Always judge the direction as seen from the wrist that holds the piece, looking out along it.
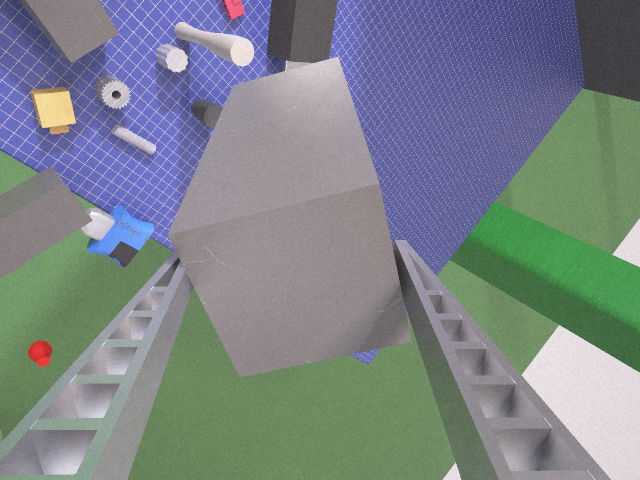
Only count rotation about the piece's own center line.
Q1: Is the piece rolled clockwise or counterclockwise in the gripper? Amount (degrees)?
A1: Counterclockwise, 17°
